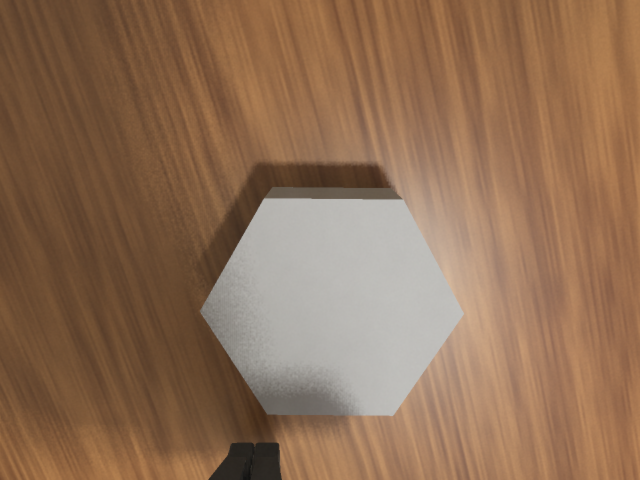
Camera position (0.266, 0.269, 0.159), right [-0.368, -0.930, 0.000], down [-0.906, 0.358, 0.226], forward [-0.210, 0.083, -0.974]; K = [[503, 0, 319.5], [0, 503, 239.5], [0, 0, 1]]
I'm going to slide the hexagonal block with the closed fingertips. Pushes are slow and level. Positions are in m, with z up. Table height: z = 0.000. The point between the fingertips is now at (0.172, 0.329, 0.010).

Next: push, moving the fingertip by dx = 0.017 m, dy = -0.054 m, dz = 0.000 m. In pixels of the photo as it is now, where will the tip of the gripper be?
(390, 361)

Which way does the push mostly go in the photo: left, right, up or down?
right

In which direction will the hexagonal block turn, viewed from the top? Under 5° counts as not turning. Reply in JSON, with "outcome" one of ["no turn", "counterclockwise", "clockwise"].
{"outcome": "counterclockwise"}

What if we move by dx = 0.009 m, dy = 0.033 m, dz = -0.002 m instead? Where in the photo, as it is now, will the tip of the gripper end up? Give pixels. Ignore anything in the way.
(157, 464)

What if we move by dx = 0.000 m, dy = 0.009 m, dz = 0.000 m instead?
(230, 467)

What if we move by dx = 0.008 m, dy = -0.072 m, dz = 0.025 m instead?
(474, 410)
